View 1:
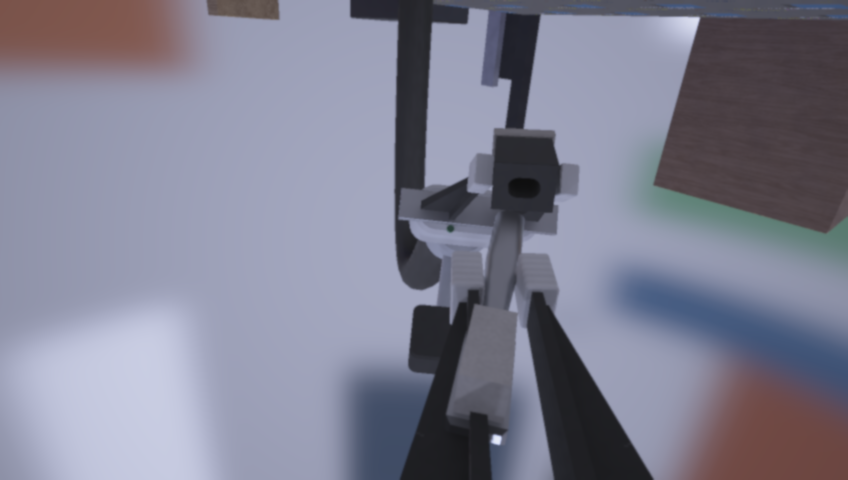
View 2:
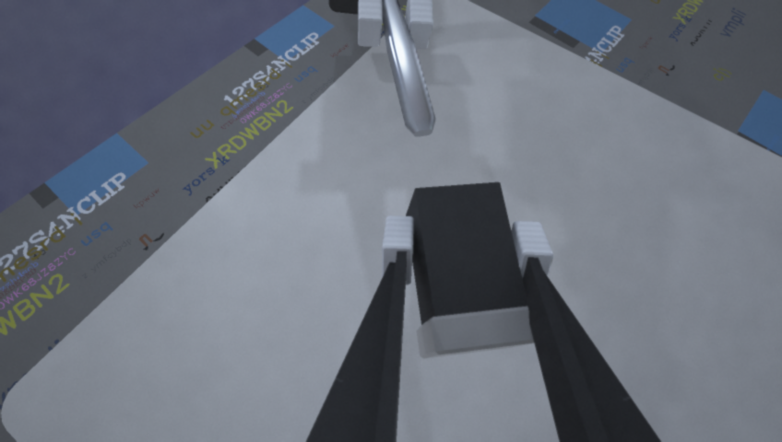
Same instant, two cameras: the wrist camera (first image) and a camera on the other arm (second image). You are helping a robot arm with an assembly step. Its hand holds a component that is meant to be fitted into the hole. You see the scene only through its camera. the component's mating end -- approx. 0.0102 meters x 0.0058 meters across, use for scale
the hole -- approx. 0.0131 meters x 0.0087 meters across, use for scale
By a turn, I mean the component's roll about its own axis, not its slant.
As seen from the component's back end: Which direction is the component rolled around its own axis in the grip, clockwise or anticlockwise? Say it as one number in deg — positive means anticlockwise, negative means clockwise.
-4
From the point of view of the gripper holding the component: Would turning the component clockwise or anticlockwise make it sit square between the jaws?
Anticlockwise
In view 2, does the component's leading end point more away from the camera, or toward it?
Toward
